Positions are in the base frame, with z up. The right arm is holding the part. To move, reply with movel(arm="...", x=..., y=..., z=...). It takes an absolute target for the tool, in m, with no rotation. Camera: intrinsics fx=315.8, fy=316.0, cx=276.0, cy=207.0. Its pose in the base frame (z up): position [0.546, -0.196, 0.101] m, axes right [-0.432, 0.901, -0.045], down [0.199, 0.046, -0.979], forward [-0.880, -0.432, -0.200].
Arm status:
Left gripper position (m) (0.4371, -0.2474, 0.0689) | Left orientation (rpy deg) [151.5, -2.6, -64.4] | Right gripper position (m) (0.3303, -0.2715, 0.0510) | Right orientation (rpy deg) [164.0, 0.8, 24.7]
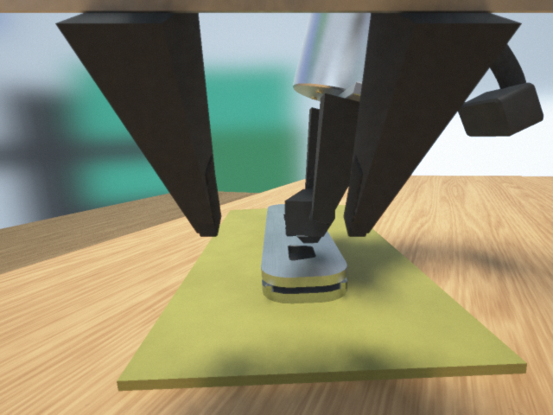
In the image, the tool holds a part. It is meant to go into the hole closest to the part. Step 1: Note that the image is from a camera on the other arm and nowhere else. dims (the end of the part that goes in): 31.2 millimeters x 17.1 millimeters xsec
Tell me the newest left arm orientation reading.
[151.5, -2.6, -64.4]
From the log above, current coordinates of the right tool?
(0.3303, -0.2715, 0.0510)
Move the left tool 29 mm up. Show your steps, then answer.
Now at (0.4371, -0.2474, 0.0689)
Move by (0.0000, 0.0000, 0.0290)
x: 0.4371 + 0.0000 = 0.4371
y: -0.2474 + 0.0000 = -0.2474
z: 0.0689 + 0.0290 = 0.0979
Answer: movel(arm="left", x=0.4371, y=-0.2474, z=0.0979)
